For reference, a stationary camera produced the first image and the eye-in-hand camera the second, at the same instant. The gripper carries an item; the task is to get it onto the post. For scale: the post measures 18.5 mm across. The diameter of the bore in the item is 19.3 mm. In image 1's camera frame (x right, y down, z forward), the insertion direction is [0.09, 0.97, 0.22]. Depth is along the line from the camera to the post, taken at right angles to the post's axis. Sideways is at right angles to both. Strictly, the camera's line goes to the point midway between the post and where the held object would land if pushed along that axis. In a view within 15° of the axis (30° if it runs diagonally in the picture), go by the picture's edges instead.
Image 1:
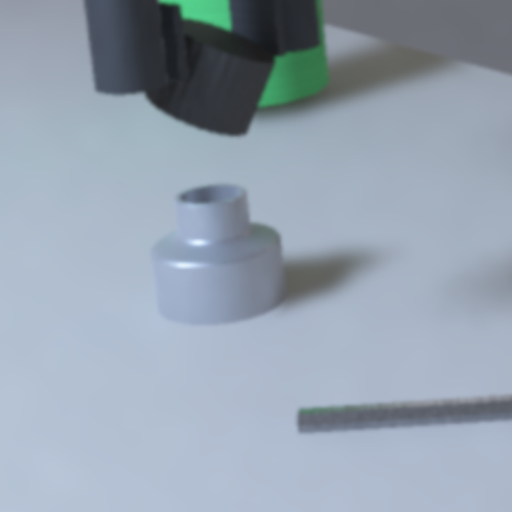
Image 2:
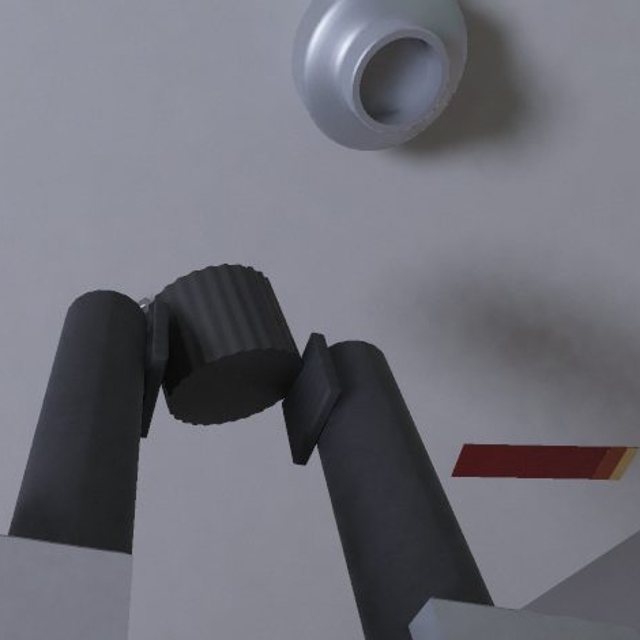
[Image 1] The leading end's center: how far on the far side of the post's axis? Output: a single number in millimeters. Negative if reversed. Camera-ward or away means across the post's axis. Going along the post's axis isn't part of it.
-47.3

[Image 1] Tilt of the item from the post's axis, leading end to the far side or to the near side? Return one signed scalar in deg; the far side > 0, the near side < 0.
+3.8

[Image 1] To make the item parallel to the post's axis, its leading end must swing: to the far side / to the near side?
near side

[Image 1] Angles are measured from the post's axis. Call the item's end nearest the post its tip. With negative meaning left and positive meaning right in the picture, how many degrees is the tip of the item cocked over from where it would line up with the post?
-26.7°

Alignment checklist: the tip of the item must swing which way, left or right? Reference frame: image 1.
right
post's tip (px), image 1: [210, 194]
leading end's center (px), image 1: [196, 112]
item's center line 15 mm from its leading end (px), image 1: [221, 49]
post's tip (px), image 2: [400, 82]
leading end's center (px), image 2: [208, 309]
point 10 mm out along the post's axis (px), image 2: [415, 96]
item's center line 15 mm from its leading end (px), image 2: [232, 379]
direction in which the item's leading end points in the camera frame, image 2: [-0.25, -0.85, 0.46]
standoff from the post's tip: 32.3 mm
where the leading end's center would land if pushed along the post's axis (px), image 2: [203, 234]
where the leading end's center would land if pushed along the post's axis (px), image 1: [212, 254]

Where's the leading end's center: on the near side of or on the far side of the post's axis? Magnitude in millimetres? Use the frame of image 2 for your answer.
far side, 9.5 mm

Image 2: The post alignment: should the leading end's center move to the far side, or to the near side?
near side
